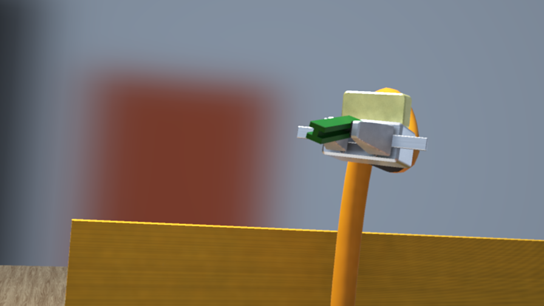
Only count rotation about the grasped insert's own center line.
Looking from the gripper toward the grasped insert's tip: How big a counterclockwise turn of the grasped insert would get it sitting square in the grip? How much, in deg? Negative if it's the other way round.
-15
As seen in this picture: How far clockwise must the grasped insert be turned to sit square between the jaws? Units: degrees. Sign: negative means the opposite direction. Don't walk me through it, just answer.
-15
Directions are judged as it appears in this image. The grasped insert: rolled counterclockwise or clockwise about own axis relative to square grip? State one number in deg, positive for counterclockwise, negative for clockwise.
-15
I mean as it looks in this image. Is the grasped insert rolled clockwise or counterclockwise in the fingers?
clockwise
